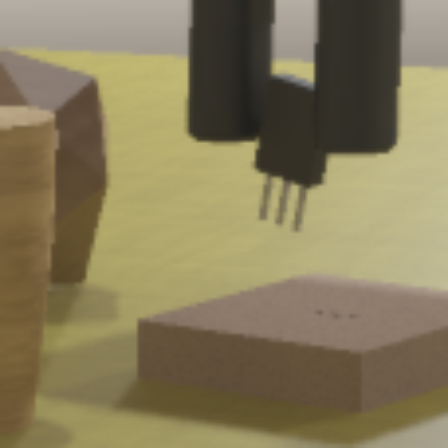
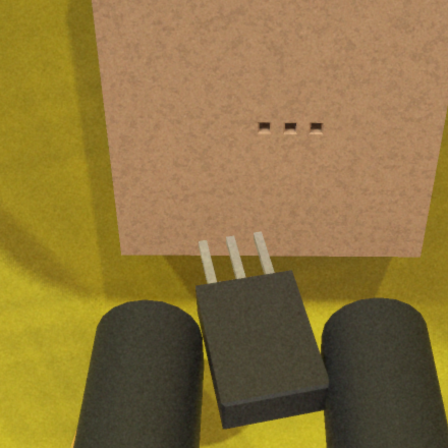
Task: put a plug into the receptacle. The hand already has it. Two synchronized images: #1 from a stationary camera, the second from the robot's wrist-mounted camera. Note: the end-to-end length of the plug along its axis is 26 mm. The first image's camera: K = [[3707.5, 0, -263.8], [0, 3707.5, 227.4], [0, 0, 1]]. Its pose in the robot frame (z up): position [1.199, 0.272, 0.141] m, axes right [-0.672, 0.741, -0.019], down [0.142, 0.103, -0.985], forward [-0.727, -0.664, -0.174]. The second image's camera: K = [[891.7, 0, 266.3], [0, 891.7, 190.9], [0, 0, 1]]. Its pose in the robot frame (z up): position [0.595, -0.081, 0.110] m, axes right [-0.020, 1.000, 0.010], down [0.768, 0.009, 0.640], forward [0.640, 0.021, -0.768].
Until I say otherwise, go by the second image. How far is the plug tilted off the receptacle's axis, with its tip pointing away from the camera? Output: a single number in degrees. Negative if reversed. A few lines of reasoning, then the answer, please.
If it were straight, the plug would be seen about 43° from end-on
It's seen about 45° from end-on
Its back end leans 45 - 43 = 2° away from the camera, so its tip points towards the camera
Answer: -2
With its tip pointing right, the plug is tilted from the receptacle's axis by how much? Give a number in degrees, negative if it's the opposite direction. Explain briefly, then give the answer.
Tip at [230, 239]
20 mm back along its center line: [264, 364]
If it were straight, that would be at [226, 365]
The difference has a component of 38.4 px right
At about 9.21 px/mm, that's 38.4 / 9.21 = 4.2 mm
Its back end leans asin(4.2 / 20) = 12° that way, so its tip points left
Answer: -12
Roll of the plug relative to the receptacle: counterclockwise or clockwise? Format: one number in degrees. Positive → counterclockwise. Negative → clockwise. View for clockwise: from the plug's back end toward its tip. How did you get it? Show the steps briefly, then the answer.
Across its tip, its midline runs from [198, 244] to [261, 234]
Matched to the receptacle, that would run from [198, 243] to [261, 235]
So it's rolled about 1° counterclockwise
Answer: +1
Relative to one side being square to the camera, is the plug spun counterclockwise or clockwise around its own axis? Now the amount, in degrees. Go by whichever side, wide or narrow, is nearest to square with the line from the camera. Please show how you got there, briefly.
Across its tip, its midline runs from [198, 244] to [261, 234]
Square to the camera, that would run from [199, 248] to [261, 230]
So it's rolled about 9° clockwise
Answer: clockwise, 9 degrees
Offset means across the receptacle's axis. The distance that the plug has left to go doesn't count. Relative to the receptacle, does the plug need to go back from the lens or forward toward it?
Forward toward the lens, 5.7 mm.
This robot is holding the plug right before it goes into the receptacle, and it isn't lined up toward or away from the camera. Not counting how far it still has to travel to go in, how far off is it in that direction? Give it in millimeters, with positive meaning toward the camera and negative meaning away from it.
-5.7 mm
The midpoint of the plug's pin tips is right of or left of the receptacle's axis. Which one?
left
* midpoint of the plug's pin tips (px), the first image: [279, 224]
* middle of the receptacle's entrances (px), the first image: [335, 314]
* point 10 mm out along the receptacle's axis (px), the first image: [336, 257]
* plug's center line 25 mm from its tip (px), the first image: [304, 87]
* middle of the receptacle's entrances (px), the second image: [290, 128]
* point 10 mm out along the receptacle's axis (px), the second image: [292, 174]
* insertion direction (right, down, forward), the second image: [-0.01, -0.64, 0.77]
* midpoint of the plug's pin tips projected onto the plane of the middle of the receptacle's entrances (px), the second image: [232, 162]
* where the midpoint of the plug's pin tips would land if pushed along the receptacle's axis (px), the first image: [278, 314]
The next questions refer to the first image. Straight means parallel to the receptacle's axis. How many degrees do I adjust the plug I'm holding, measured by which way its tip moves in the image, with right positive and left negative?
9°
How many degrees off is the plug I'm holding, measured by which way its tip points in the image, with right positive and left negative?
-9°
